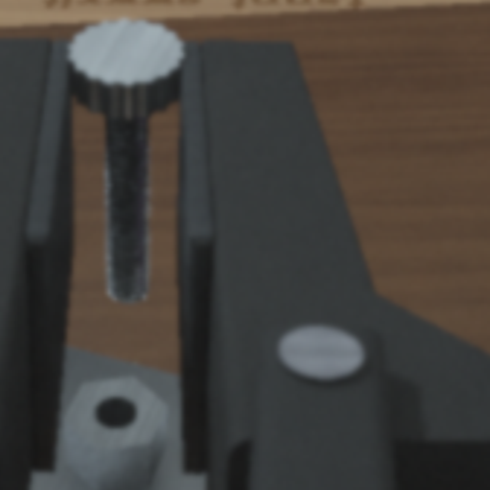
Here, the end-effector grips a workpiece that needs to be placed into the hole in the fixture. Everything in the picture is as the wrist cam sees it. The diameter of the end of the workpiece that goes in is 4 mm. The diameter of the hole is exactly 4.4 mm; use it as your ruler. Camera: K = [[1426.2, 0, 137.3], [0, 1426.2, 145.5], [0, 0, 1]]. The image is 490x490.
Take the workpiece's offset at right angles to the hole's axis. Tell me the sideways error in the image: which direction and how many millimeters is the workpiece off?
Right, 1.2 mm
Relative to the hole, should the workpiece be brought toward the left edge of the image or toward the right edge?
It should be brought toward the left edge.
